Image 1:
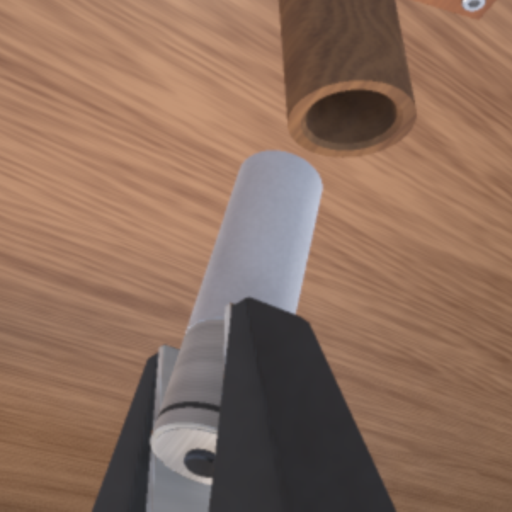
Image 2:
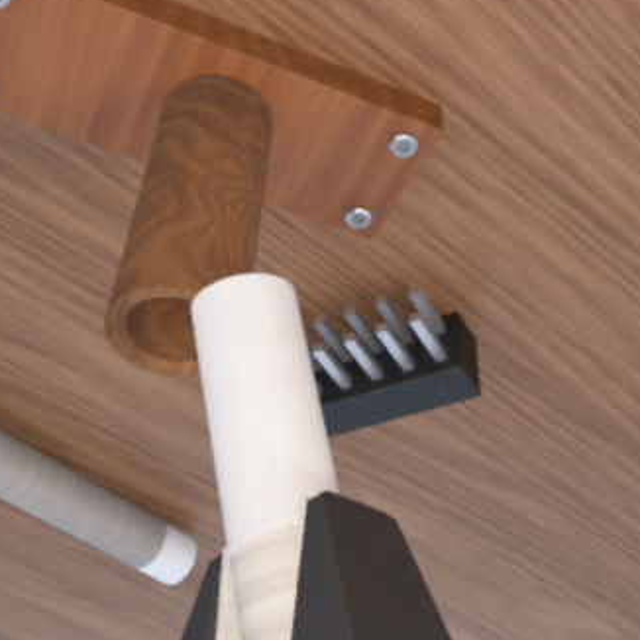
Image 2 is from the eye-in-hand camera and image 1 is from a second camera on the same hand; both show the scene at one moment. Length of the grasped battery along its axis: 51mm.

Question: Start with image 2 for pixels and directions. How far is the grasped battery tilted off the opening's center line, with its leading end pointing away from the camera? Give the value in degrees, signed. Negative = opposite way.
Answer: -10
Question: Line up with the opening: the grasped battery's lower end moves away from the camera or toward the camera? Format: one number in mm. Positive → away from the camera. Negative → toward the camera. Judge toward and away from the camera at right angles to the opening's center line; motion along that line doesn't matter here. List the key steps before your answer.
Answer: Image 2: leading end at [243, 300], opening at [174, 334]
Image 1: leading end at [280, 180], opening at [351, 121]
Let g be the gap along the axis, d the offset away from image 2's camera, and s the offset to the right in image 2
s ≈ 8.7 mm
In image 2 it looks -6.4 mm out along the axis: 0.77 g + 0.64 d - 0.02 s = -6.4
In image 1 it looks 8.4 mm out along the axis: 0.81 g - 0.55 d - 0.21 s = 8.4
Solving: g = 3.3 mm, d = -13.7 mm
So: +13.7
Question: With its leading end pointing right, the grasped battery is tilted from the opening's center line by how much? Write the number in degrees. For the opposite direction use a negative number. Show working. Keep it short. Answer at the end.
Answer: Leading end at [243, 300]
30 mm back along its center line: [282, 511]
If it were straight, that would be at [216, 491]
The difference has a component of 72.1 px right
At about 8.5 px/mm, that's 72.1 / 8.5 = 8.5 mm
Its tail end leans asin(8.5 / 30) = 16° that way, so its leading end points left
So: -16
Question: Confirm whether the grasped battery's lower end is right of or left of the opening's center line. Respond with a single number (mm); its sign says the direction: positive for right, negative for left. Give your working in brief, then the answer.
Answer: Leading end at [243, 300], opening at [174, 334]
Gap along the axis ≈ 3.4 mm
Pushed straight in, it lands at [245, 282]
Its miss has a component of 61.2 px right
Scale that way ≈ 7.03 px/mm
Offset = 61.2 / 7.03 = 8.7 mm
So: +8.7
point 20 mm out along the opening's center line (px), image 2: [151, 448]
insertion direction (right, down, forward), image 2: [0.05, -0.71, 0.70]
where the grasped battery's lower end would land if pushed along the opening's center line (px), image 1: [279, 164]
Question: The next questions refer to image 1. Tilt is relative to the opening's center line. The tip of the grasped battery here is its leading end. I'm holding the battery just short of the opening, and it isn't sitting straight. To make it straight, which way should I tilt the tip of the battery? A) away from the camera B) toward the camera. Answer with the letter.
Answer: B
